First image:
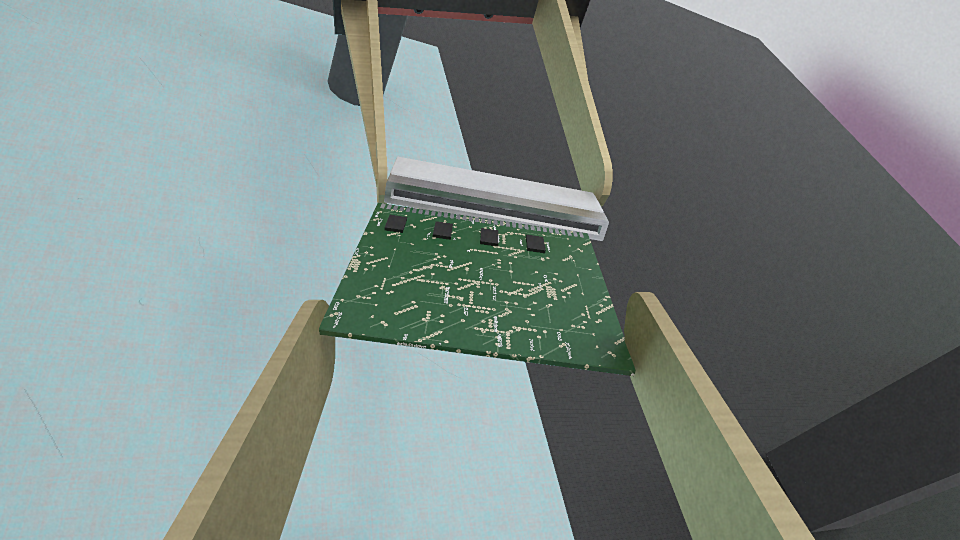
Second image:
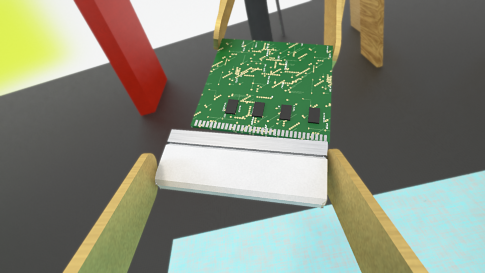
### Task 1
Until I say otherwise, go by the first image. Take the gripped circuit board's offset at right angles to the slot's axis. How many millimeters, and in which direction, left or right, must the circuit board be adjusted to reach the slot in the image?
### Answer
5 mm, right
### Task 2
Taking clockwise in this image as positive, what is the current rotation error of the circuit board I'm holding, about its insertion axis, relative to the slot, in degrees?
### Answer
-2°
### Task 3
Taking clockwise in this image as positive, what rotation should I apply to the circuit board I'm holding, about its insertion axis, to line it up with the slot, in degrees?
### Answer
+2°
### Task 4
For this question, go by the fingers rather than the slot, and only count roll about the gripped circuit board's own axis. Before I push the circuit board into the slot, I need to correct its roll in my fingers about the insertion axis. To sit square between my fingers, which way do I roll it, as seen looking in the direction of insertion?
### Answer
Counterclockwise
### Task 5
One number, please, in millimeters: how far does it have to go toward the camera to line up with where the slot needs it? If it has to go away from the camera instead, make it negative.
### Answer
+1 mm
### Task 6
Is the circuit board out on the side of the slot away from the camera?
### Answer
Yes
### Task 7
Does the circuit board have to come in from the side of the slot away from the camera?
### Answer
Yes
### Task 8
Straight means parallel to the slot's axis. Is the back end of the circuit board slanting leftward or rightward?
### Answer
It slants leftward.
